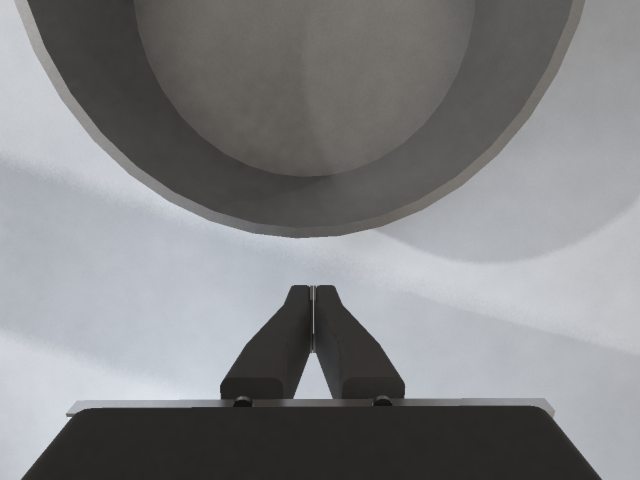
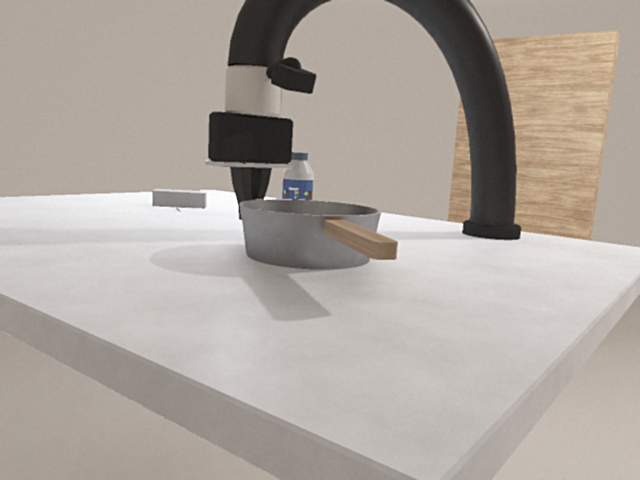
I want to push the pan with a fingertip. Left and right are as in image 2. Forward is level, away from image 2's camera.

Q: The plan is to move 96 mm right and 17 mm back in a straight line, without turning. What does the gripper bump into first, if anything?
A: The pan
